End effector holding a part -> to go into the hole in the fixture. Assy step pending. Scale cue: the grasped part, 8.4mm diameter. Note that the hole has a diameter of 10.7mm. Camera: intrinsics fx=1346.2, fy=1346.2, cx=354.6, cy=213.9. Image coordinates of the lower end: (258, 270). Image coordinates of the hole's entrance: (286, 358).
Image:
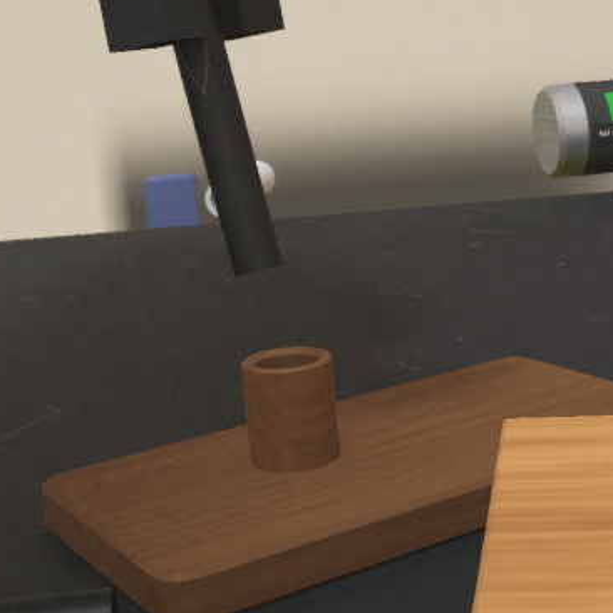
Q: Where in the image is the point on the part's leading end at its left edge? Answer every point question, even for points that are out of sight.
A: (234, 277)

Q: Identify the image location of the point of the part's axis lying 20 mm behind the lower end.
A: (227, 153)

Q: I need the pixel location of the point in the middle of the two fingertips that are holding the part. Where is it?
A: (201, 40)

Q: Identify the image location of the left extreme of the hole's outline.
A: (253, 361)

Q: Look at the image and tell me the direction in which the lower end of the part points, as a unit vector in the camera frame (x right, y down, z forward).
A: [0.26, 0.97, 0.00]

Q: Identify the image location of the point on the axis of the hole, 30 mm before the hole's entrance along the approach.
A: (269, 175)

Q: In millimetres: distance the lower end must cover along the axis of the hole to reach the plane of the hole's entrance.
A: 13.6 mm

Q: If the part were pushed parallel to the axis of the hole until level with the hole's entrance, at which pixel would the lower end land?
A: (266, 350)

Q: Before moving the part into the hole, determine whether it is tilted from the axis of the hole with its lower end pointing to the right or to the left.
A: right

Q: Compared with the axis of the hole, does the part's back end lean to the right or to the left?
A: left

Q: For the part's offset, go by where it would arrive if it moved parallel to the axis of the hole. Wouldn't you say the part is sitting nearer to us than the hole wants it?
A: No

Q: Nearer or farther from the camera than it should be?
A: farther

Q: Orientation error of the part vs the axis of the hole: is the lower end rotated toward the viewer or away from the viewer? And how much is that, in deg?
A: toward, 10°

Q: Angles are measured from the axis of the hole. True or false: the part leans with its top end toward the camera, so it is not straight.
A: False
